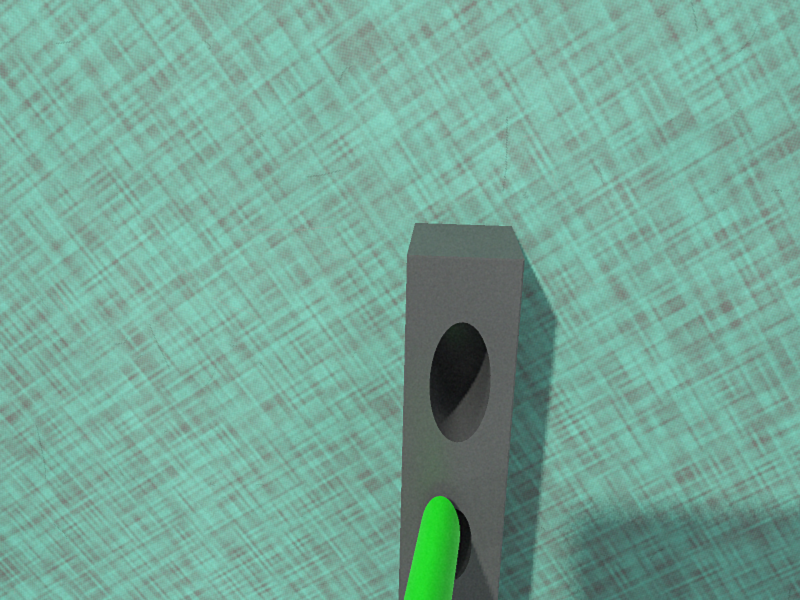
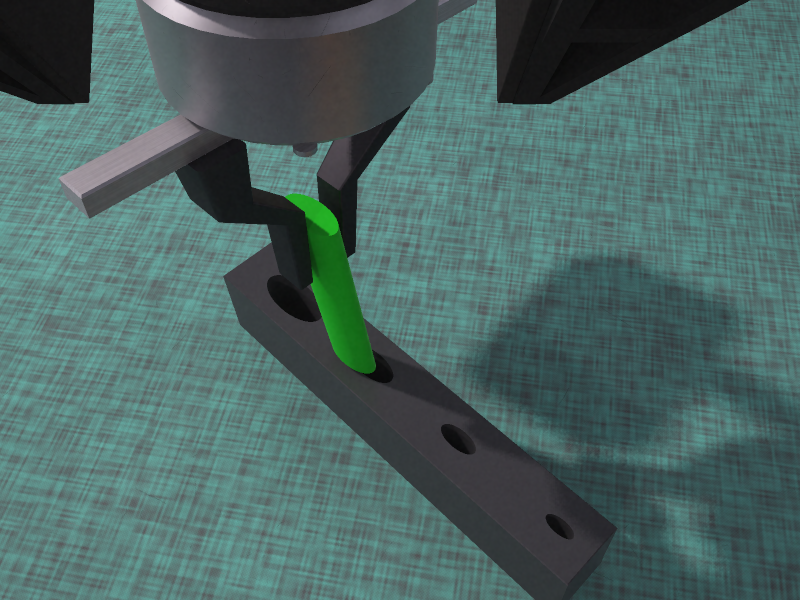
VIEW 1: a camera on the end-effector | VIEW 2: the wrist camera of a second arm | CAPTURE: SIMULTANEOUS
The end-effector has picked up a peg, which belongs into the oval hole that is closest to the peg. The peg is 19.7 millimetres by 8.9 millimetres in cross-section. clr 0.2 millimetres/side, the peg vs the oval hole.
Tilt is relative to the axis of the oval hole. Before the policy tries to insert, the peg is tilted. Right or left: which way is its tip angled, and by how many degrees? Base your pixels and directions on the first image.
Right, 5 degrees
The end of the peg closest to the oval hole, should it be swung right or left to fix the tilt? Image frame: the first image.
It should be swung left.
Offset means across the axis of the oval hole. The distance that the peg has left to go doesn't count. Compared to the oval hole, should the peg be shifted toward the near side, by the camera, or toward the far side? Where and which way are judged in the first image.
Toward the far side, 5.3 mm.
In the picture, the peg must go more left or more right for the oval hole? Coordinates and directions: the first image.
More right
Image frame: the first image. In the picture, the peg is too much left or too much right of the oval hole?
Too much left
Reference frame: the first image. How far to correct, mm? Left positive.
-2.6 mm
